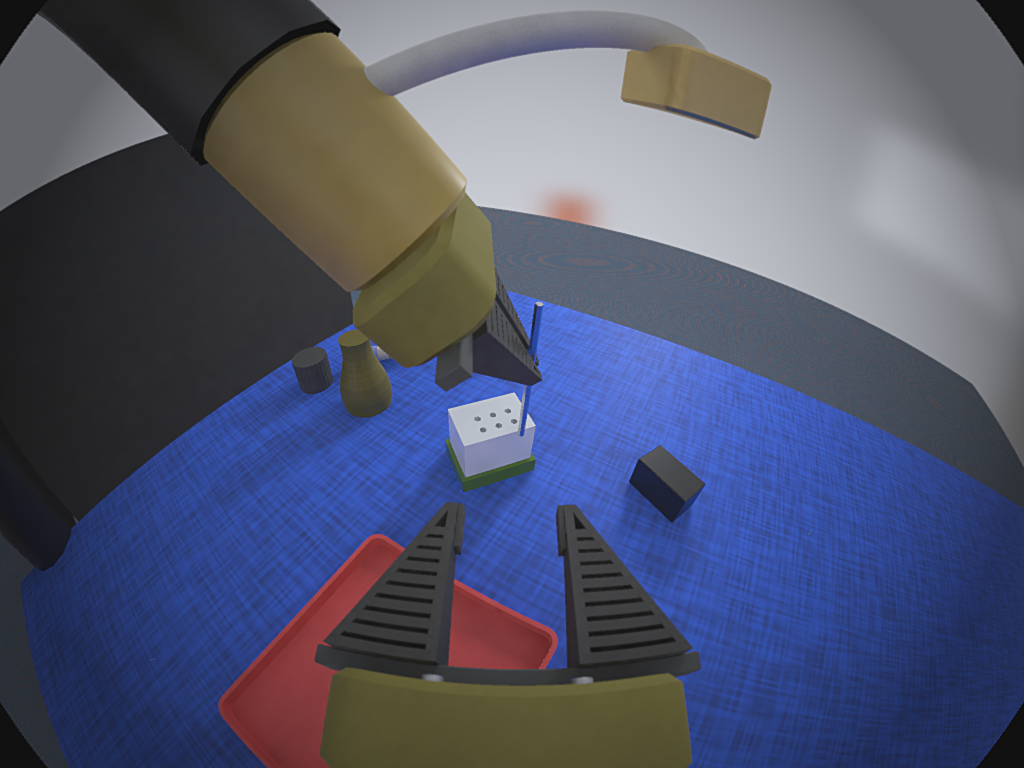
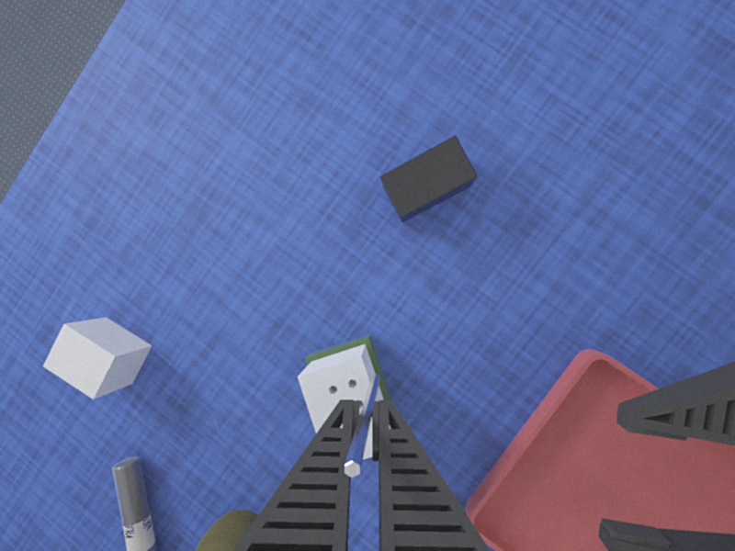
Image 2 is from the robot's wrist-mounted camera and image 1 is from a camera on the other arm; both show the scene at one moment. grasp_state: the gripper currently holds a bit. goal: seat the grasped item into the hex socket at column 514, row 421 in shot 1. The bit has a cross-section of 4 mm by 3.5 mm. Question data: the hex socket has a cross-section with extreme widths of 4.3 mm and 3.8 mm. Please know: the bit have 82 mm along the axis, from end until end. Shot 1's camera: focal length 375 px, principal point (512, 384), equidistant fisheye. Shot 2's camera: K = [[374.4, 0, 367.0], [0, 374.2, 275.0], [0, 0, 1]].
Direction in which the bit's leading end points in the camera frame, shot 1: [-0.08, 0.77, 0.63]
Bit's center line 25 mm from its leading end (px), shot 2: (371, 394)
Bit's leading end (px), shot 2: (375, 378)

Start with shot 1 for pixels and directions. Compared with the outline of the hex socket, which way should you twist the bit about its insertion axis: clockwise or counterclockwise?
Twist it counterclockwise.

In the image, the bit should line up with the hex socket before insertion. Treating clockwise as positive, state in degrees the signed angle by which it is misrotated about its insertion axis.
+19°
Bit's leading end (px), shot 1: (520, 434)
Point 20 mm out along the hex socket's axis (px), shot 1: (516, 396)
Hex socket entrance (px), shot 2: (352, 383)
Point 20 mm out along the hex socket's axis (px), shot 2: (347, 398)

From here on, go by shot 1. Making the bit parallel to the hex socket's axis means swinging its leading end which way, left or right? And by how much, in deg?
0 degrees

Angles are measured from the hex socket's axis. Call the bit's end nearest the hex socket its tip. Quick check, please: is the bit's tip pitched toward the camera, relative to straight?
Yes

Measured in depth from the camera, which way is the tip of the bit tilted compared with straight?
Toward the camera
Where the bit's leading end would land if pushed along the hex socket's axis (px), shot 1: (520, 434)
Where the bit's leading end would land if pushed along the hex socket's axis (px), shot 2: (375, 377)

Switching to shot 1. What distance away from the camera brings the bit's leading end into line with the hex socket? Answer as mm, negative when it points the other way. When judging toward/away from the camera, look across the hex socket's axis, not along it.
10

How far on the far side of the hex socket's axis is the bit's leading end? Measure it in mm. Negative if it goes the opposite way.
-10
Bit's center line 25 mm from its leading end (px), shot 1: (525, 402)
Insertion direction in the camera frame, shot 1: [-0.07, 0.75, 0.66]
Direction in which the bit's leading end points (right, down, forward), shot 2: [0.09, 0.02, 1.00]

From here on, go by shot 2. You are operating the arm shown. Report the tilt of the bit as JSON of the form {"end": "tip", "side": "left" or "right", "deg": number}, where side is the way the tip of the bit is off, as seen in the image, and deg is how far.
{"end": "tip", "side": "right", "deg": 2}
